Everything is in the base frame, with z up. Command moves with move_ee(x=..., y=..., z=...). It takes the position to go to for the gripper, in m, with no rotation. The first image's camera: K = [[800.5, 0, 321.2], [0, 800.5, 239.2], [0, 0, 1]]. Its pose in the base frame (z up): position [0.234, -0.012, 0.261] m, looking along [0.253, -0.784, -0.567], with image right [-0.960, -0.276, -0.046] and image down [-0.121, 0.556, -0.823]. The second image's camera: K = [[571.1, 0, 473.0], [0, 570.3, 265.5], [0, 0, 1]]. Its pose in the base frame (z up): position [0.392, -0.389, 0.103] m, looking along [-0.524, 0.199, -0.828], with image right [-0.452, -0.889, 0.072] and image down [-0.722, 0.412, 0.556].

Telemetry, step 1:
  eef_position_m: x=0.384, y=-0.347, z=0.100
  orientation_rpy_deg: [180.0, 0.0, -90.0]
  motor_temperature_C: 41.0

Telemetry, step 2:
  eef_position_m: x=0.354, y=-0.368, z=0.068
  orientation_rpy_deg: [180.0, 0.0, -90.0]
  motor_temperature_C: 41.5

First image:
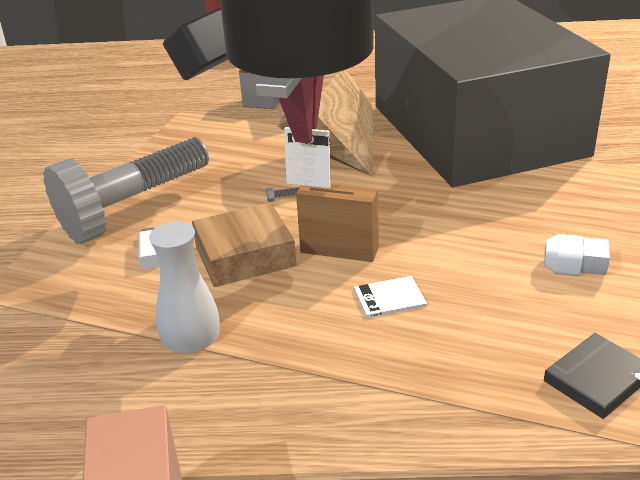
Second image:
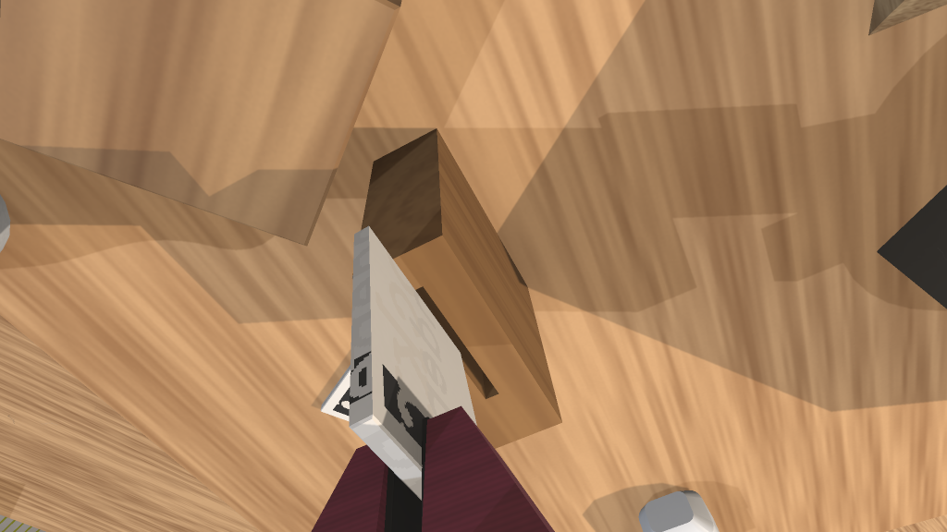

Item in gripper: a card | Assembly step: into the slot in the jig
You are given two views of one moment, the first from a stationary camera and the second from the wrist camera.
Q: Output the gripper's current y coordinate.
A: -0.368 m
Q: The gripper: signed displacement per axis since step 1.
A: x=-0.030, y=-0.021, z=-0.032
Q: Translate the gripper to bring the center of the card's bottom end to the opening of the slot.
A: move_ee(x=0.341, y=-0.368, z=0.066)
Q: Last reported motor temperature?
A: 41.5 C
